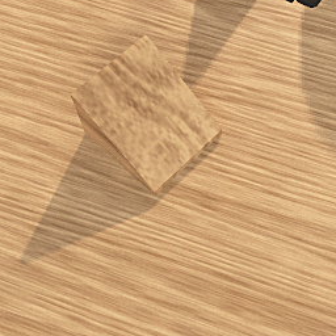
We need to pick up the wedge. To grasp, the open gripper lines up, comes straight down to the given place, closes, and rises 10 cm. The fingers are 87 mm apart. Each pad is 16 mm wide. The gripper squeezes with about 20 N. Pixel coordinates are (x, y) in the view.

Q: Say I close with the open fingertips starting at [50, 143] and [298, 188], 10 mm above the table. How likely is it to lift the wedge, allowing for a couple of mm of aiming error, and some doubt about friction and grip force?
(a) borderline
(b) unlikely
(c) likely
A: b
